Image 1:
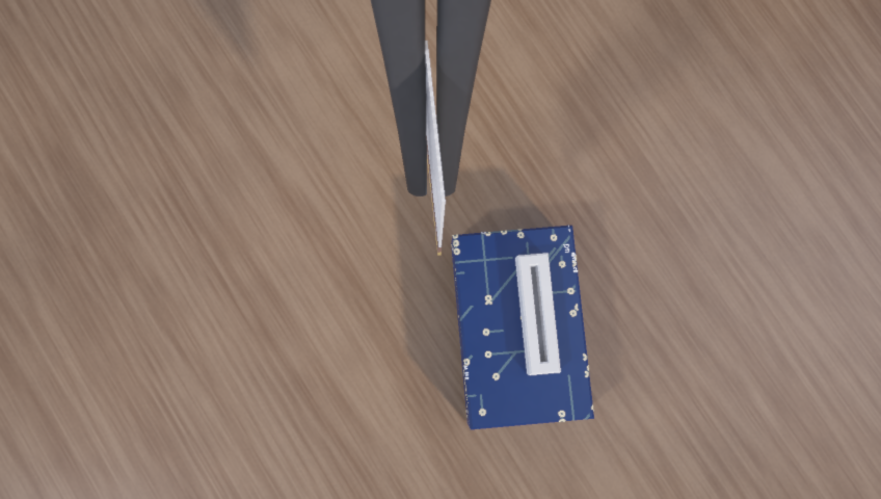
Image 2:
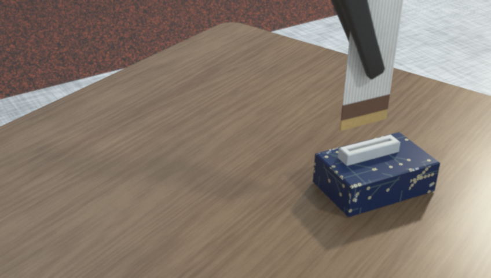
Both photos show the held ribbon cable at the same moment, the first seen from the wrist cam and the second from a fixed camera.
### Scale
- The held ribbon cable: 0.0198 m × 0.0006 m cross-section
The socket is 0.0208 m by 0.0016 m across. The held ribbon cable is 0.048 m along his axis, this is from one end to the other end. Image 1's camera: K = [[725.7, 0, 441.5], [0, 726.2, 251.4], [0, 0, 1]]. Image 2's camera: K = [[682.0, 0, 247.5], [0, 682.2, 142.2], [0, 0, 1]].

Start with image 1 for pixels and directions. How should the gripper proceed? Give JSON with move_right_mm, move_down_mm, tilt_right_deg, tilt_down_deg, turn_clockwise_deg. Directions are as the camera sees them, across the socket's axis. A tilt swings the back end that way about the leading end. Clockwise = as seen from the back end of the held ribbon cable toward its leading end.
{"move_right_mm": 22.8, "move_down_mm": 19.1, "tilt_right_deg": 0, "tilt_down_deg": 0, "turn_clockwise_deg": 1}

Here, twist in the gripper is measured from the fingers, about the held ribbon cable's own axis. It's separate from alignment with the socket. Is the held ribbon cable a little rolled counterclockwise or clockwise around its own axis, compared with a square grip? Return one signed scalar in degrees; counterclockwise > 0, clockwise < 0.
5.9
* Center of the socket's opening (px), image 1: [539, 313]
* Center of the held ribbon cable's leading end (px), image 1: [433, 202]
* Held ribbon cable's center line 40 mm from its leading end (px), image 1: [434, 139]
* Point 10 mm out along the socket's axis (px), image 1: [546, 310]
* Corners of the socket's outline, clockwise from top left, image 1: [530, 265], [537, 265], [548, 361], [540, 362]
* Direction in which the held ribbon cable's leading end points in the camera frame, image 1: [-0.01, 0.13, 0.99]
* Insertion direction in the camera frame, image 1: [-0.01, 0.13, 0.99]
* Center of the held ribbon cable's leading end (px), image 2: [363, 124]
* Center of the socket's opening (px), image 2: [369, 144]
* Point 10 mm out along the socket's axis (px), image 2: [372, 123]
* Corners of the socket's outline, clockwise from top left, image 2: [347, 148], [389, 138], [391, 139], [349, 150]
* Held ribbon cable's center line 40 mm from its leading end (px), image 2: [376, 17]
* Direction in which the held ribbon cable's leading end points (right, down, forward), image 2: [-0.02, 0.85, 0.52]
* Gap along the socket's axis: 25.3 mm
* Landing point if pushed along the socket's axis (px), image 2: [356, 183]
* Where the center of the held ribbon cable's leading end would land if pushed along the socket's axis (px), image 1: [433, 225]

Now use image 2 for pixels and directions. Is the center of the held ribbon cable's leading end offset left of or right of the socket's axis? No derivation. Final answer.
Left

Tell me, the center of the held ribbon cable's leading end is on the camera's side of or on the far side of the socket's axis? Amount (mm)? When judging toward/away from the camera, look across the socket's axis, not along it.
Camera's side, 29.5 mm

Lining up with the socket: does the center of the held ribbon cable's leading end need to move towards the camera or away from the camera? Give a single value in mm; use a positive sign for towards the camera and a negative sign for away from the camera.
-29.5
